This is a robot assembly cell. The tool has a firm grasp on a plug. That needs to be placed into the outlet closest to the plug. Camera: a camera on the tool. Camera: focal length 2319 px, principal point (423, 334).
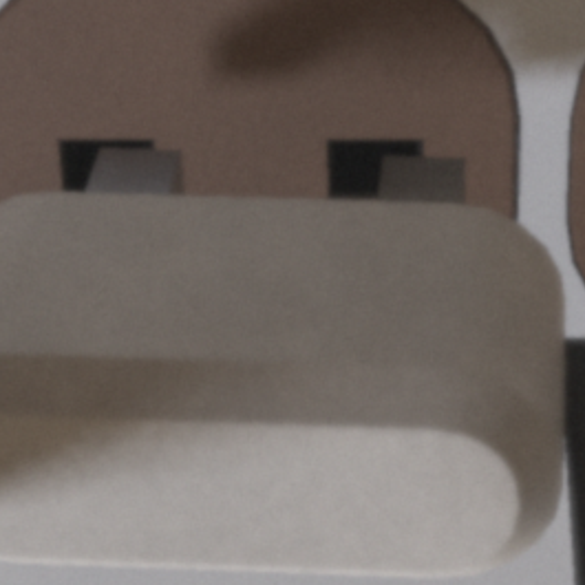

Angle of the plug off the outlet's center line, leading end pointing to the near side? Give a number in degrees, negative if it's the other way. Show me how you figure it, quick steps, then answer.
If it were straight, the plug would be seen about 28° from end-on
It's seen about 31° from end-on
Its tail end leans 31 - 28 = 3° to the far side, so its leading end points to the near side
Answer: 3
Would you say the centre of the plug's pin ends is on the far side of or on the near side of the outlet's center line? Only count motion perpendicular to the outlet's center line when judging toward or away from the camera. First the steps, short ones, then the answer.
Leading end at (284, 172), outlet at (241, 169)
Gap along the axis ≈ 9.7 mm
Pushed straight in, it lands at (290, 116)
Its miss has a component of 58.9 px to the near side
Scale that way ≈ 10.9 px/mm
Offset = 58.9 / 10.9 = 5.4 mm
Answer: near side
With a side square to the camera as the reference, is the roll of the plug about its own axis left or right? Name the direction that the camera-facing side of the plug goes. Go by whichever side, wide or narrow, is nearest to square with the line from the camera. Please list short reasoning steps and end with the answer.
Across its leading end, its midline runs from (103, 167) to (465, 177)
Square to the camera, that would run from (104, 133) to (461, 210)
So it's rolled about 12° left
Answer: left
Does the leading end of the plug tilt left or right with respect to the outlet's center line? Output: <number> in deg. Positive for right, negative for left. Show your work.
Leading end at (284, 172)
30 mm back along its center line: (236, 398)
If it were straight, that would be at (261, 380)
The difference has a component of 22.4 px left
At about 14.97 px/mm, that's 22.4 / 14.97 = 1.5 mm
Its tail end leans asin(1.5 / 30) = 3° that way, so its leading end points right
Answer: 3
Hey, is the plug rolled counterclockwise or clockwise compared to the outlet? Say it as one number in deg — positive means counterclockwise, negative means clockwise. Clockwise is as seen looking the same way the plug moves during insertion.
0
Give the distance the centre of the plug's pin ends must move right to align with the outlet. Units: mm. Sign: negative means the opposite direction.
-3.4
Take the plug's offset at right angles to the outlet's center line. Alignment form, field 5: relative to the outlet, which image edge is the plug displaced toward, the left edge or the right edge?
Right edge
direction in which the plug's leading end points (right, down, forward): [0.06, -0.56, 0.82]
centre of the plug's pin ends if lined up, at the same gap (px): (233, 226)
